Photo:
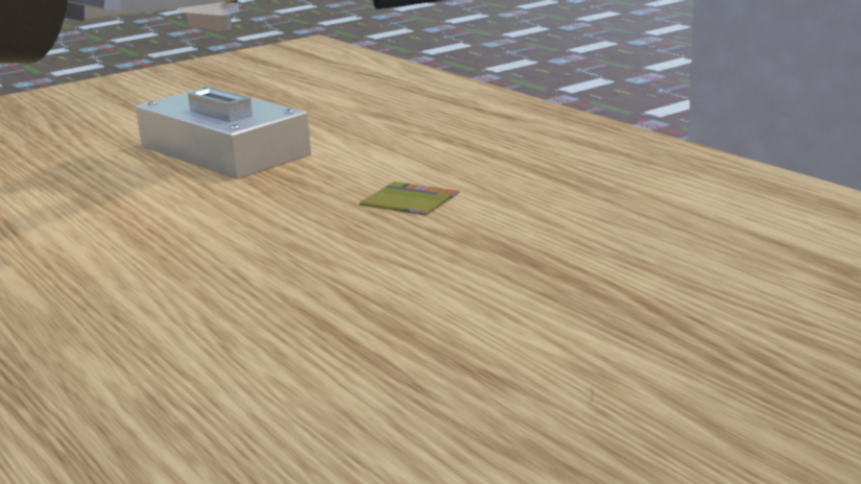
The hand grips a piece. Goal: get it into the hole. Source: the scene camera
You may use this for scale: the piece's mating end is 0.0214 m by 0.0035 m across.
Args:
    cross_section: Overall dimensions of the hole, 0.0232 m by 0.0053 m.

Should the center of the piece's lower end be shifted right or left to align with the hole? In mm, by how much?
0 mm
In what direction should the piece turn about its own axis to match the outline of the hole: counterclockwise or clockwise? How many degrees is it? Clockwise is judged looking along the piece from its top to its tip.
clockwise, 14°
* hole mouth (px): (218, 95)
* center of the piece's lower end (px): (210, 28)
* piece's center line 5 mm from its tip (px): (208, 16)
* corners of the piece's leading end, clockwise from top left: (189, 27), (194, 25), (231, 28), (225, 30)
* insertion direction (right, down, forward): [0.05, 0.92, 0.39]
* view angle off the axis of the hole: 76°
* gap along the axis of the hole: 29 mm
